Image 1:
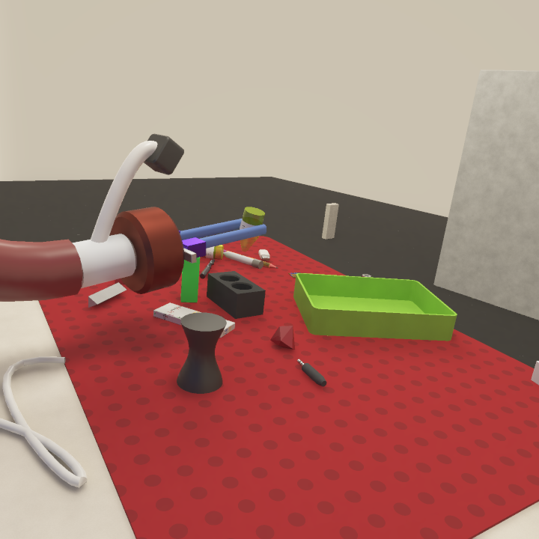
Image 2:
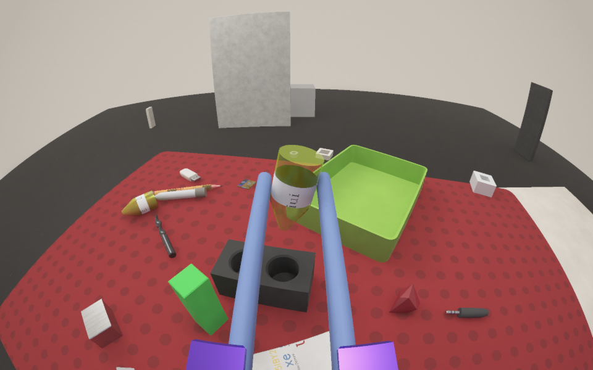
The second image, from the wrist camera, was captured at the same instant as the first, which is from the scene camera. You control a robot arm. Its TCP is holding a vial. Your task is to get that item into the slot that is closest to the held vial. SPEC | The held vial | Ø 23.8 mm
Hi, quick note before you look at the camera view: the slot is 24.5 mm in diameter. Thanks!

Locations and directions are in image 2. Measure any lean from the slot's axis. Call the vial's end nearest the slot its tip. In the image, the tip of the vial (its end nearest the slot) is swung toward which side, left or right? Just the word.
left

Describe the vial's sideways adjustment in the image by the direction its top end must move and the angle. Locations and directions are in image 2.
Left, 12.3°

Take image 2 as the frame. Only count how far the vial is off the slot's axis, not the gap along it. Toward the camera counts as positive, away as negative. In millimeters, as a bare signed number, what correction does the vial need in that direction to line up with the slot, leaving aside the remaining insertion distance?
-3.3

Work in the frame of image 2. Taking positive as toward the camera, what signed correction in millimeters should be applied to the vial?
-3.3 mm
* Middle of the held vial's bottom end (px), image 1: (244, 250)
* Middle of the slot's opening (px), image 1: (241, 285)
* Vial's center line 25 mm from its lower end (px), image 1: (249, 231)
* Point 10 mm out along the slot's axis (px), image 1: (242, 278)
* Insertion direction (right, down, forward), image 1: [-0.10, 0.95, 0.31]
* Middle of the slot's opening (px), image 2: (283, 267)
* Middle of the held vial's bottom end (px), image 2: (283, 227)
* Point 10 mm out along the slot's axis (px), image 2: (282, 259)
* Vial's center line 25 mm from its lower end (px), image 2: (291, 195)
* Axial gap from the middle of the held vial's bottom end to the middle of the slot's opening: 45.4 mm
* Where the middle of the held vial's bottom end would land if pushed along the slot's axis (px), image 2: (285, 271)
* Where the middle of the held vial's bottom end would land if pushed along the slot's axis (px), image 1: (241, 286)

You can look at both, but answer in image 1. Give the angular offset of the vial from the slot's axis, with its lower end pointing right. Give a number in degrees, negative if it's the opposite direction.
-9.1
